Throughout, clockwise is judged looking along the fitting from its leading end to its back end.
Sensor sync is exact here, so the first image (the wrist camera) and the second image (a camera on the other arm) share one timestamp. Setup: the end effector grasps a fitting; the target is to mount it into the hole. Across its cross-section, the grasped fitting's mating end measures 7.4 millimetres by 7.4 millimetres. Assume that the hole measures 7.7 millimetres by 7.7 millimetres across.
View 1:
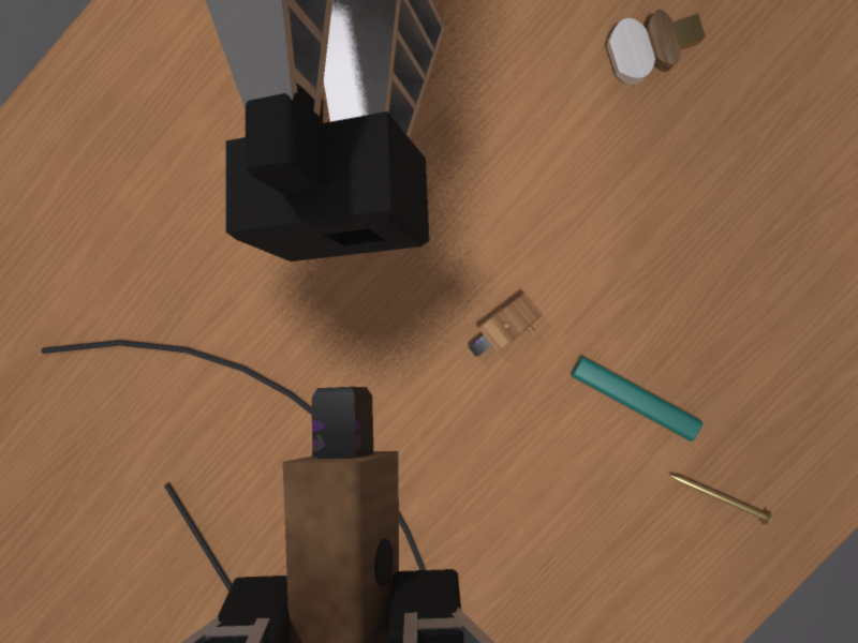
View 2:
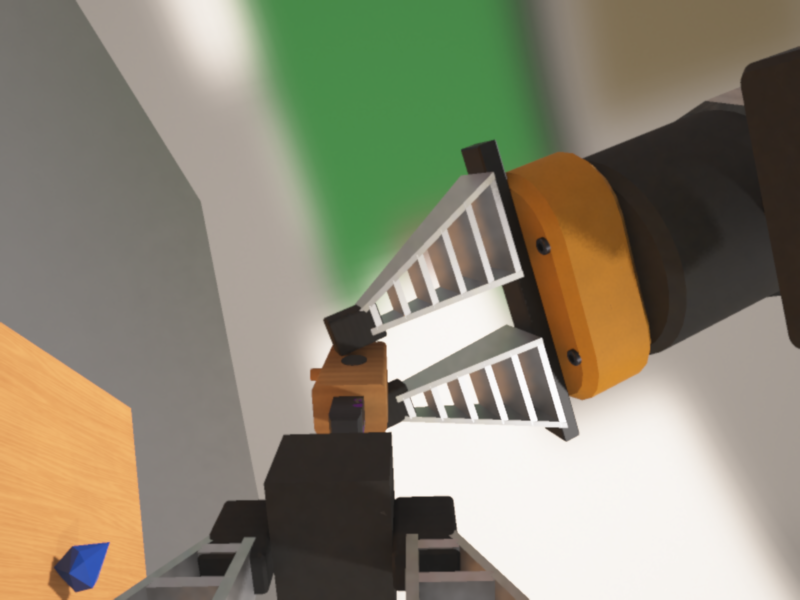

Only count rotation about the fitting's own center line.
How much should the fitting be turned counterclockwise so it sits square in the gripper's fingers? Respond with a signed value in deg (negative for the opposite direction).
17
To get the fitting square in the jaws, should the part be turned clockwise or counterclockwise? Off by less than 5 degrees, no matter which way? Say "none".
counterclockwise
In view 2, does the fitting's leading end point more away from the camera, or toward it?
toward
